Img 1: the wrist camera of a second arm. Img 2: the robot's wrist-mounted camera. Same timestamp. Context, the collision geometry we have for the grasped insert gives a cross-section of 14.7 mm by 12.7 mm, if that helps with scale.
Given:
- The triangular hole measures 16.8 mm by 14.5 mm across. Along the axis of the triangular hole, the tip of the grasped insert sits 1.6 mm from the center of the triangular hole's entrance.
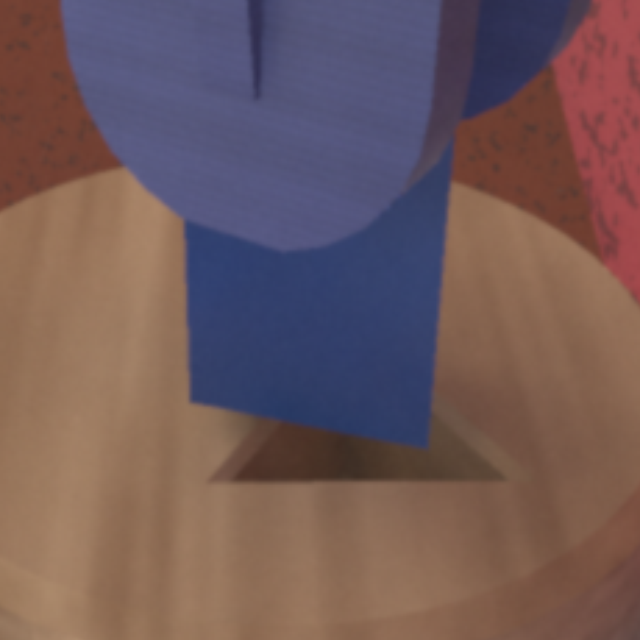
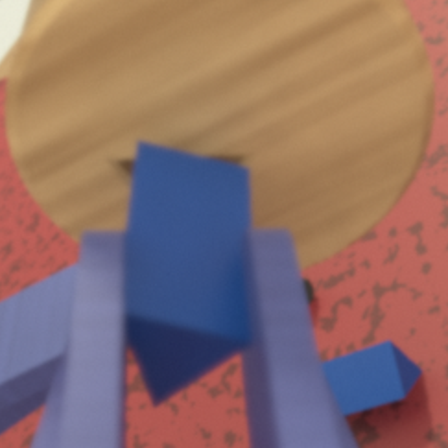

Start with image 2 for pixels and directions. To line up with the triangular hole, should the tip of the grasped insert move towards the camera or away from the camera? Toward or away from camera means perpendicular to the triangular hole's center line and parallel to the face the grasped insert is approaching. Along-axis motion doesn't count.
away

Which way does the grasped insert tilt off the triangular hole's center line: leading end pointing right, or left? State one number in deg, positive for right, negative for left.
+2

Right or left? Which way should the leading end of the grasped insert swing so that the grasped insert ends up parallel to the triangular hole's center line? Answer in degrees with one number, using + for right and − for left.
-2

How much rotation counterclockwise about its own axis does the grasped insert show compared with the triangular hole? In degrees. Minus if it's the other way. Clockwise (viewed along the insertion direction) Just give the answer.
-18

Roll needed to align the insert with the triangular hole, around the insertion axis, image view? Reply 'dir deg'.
ccw 18

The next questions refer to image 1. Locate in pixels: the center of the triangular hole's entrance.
(364, 421)

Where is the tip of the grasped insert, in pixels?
(323, 381)

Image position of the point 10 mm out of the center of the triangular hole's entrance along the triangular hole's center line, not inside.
(372, 285)

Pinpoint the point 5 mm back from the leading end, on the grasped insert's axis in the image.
(325, 317)

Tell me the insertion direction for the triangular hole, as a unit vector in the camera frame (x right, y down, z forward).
[-0.01, 0.85, 0.52]

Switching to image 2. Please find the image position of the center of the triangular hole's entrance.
(182, 191)

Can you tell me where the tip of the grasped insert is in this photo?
(184, 179)

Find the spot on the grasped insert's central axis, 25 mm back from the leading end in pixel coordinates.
(176, 320)

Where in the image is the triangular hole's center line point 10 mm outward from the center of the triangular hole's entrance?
(182, 240)

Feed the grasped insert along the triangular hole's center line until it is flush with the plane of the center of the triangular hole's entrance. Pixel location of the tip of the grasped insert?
(184, 172)

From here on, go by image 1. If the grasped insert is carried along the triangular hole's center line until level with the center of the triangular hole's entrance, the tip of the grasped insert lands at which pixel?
(322, 401)

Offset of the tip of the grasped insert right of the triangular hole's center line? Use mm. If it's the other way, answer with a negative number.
-2.6

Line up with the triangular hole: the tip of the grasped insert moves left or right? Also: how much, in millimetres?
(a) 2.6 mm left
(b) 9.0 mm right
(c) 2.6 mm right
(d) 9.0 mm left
c
